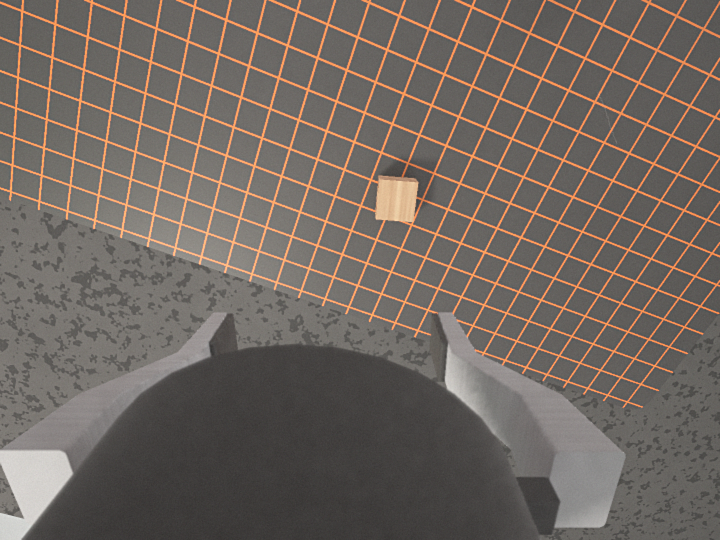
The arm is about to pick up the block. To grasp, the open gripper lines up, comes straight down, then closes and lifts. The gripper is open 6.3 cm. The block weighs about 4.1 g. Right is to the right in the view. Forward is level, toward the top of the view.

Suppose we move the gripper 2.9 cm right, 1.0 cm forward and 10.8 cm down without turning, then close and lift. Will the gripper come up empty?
Yes.

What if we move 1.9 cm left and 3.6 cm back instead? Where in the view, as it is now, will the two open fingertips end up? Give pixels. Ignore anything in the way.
(193, 420) and (369, 420)

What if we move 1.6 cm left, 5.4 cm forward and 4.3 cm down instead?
(210, 146) and (379, 146)

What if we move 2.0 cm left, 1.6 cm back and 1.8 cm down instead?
(201, 343) and (366, 343)

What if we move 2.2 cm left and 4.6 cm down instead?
(216, 276) and (363, 276)
